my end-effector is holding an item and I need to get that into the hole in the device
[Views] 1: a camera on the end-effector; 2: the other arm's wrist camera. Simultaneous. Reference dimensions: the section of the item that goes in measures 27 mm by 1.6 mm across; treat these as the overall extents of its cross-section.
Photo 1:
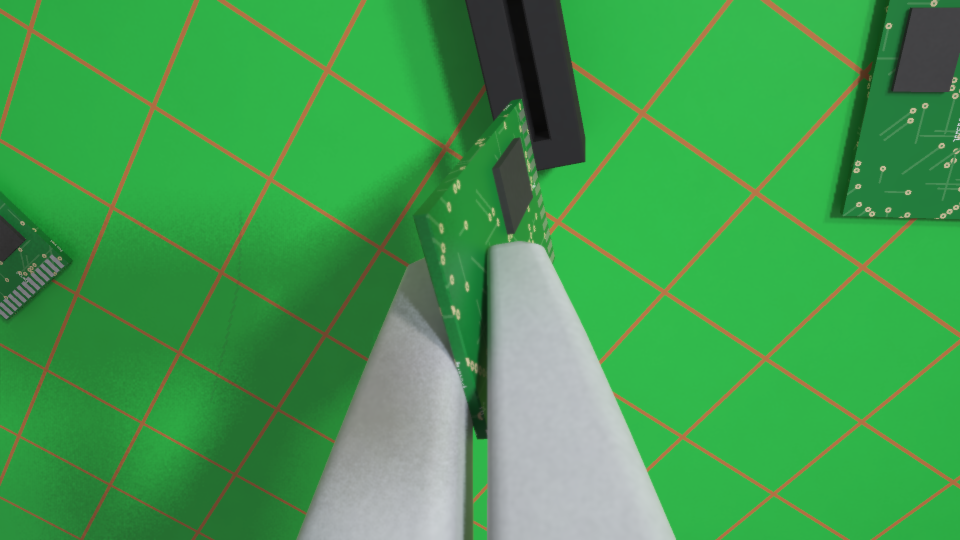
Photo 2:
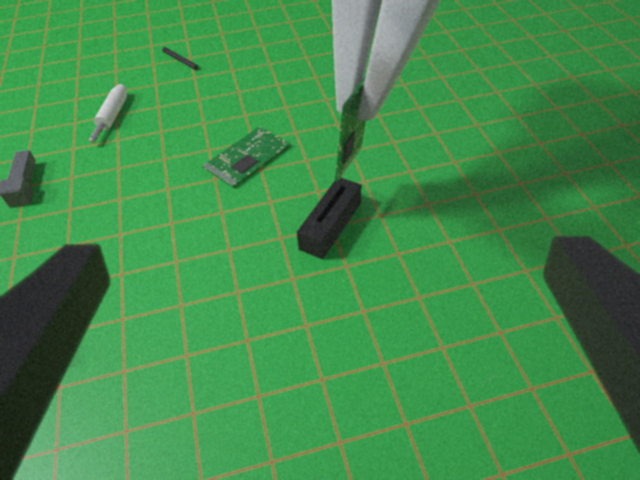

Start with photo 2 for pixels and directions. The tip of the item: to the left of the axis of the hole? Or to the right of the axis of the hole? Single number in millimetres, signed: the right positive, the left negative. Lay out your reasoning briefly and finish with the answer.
Leading end at (348, 164), hole at (331, 203)
Gap along the axis ≈ 13.2 mm
Pushed straight in, it lands at (348, 183)
Its miss has a component of 16.7 px to the right
Scale that way ≈ 1.93 px/mm
Offset = 16.7 / 1.93 = 8.7 mm
=> 8.7

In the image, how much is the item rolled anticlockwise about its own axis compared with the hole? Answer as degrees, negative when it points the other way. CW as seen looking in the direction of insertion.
0

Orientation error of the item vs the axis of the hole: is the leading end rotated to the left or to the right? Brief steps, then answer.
Leading end at (348, 164)
30 mm back along its center line: (354, 118)
If it were straight, that would be at (348, 115)
The difference has a component of 5.5 px to the right
At about 2.16 px/mm, that's 5.5 / 2.16 = 2.5 mm
Its back end leans asin(2.5 / 30) = 5° that way, so its leading end points to the left
=> left

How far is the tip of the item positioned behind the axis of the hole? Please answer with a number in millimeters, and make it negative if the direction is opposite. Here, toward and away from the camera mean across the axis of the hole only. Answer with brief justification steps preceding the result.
Leading end at (348, 164), hole at (331, 203)
Gap along the axis ≈ 13.2 mm
Pushed straight in, it lands at (348, 183)
Its miss has a component of 19.9 px away from the viewer
Scale that way ≈ 1.37 px/mm
Offset = 19.9 / 1.37 = 14.5 mm
=> 14.5

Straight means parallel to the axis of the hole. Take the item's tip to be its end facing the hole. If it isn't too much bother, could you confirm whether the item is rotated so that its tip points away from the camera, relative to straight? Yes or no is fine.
Yes
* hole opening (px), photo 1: (524, 59)
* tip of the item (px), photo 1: (534, 182)
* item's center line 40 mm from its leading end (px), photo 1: (472, 300)
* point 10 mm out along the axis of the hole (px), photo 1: (519, 72)
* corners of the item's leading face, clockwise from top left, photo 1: (511, 100), (521, 98), (555, 257), (546, 258)
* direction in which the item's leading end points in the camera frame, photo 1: [0.24, -0.44, 0.87]
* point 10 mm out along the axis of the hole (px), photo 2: (331, 189)
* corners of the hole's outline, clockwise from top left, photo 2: (342, 184), (347, 186), (321, 222), (315, 220)
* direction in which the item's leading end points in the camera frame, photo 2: [-0.04, 0.58, 0.81]
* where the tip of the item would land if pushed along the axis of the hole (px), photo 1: (539, 156)
